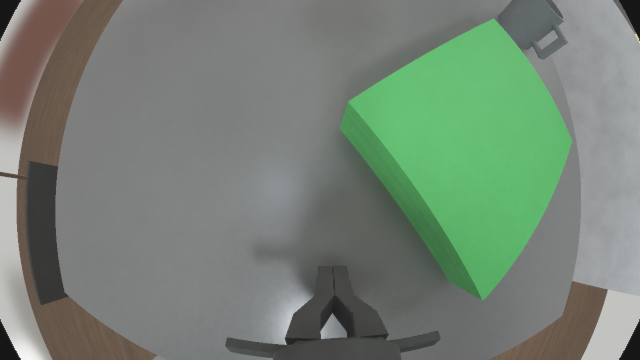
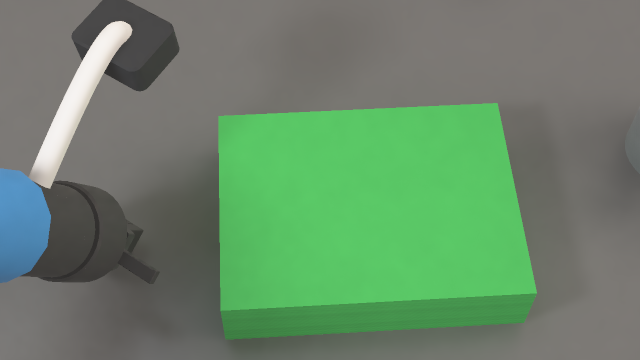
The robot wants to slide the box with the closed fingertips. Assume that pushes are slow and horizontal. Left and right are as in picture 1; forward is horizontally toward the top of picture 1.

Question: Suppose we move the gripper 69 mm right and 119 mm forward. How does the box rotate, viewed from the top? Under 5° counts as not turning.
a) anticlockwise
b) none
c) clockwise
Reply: c

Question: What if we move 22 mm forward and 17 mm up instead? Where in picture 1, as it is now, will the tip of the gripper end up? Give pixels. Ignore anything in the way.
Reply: (333, 251)

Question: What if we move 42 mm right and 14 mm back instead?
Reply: (391, 291)

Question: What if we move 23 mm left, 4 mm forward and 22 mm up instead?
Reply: (293, 283)

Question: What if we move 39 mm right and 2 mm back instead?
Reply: (388, 276)
